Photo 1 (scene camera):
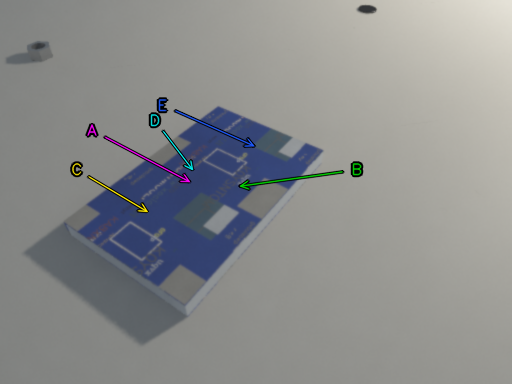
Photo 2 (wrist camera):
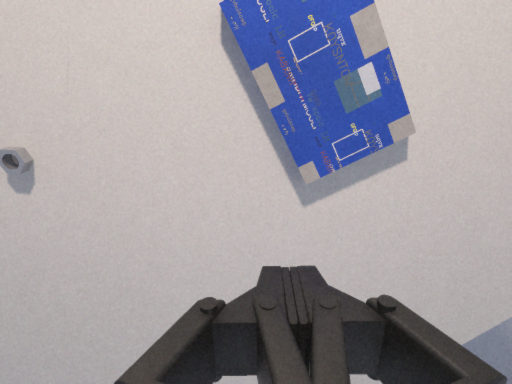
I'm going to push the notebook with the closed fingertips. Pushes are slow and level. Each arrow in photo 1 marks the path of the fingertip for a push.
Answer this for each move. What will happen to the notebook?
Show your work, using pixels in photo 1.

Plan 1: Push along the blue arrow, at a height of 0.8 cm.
Center of mass: (206, 189)
Path: (175, 110) to (253, 145)
Looking along the push, its line passes 5.1 cm left of the center of mass.
Pushing on the left turns it clockwise.
Answer: It slides, and turns clockwise by about 30° (seen from above).
